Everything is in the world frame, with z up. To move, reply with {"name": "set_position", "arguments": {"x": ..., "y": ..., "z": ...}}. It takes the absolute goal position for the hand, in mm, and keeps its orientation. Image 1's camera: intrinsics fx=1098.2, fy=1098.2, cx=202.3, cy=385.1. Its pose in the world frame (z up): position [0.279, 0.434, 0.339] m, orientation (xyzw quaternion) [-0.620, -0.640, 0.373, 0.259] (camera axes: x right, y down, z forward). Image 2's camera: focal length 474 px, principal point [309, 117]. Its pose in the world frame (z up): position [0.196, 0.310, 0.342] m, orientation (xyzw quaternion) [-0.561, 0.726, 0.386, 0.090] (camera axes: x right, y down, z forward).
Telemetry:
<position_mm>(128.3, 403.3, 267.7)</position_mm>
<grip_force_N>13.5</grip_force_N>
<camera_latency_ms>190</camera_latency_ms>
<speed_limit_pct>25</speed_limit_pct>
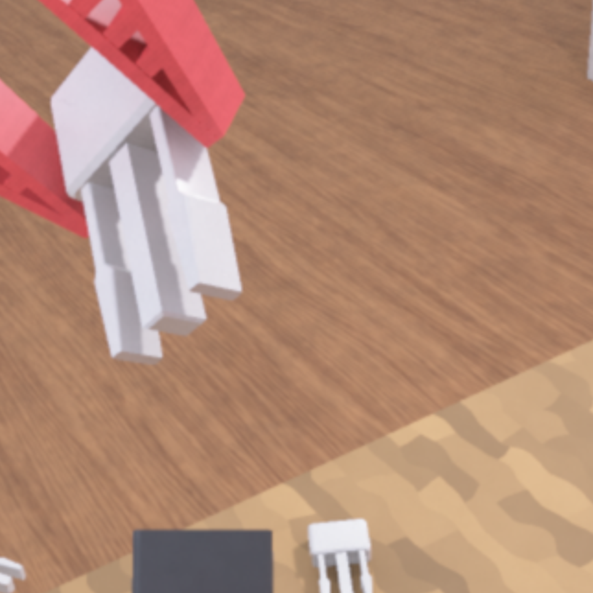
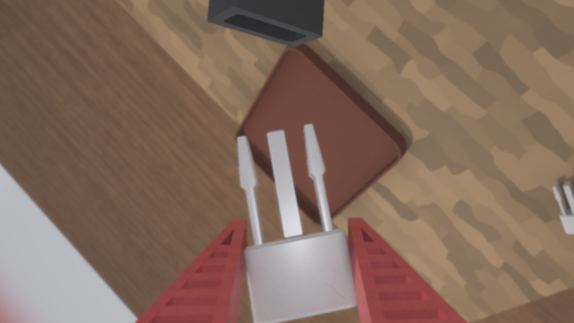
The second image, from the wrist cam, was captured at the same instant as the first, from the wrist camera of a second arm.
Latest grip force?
13.5 N
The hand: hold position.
{"name": "set_position", "arguments": {"x": 128.3, "y": 403.3, "z": 267.7}}
